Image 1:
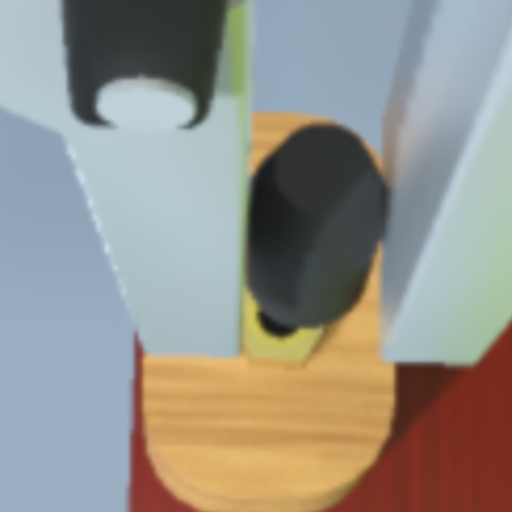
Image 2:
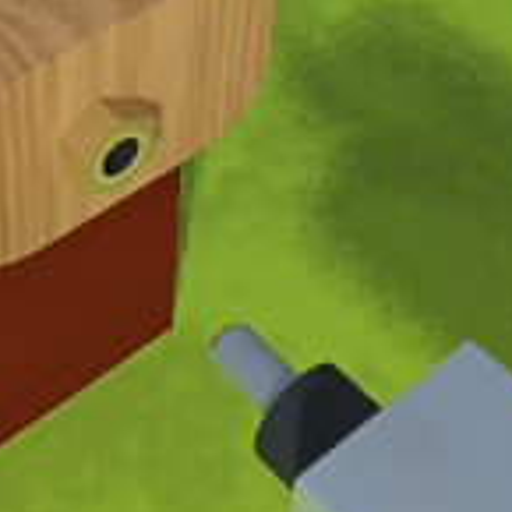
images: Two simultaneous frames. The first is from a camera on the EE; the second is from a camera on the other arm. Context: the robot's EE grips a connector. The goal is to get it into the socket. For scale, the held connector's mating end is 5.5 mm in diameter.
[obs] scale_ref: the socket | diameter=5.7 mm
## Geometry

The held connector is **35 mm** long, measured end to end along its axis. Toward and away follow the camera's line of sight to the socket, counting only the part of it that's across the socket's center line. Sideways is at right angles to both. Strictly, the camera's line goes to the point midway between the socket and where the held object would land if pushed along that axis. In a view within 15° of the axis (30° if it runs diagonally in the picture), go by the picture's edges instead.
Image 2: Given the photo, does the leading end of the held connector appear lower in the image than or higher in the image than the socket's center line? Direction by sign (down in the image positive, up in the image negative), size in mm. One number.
+6

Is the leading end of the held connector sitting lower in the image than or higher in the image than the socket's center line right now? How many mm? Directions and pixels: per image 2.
Lower, 6 mm

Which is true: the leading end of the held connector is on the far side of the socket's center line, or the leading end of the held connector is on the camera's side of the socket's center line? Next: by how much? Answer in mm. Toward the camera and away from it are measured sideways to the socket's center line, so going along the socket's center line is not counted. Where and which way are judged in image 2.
Camera's side, 3 mm

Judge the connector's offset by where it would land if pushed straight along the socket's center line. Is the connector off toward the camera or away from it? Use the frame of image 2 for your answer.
toward
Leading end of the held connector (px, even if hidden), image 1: (300, 304)
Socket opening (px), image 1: (280, 316)
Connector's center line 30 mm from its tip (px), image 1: (319, 191)
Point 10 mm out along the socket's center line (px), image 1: (287, 290)
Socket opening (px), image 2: (120, 156)
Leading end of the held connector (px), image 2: (223, 339)
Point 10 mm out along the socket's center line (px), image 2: (174, 209)
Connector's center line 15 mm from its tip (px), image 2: (325, 438)
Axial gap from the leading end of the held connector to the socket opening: 26 mm
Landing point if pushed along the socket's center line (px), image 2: (74, 185)
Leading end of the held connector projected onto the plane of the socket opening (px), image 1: (280, 370)
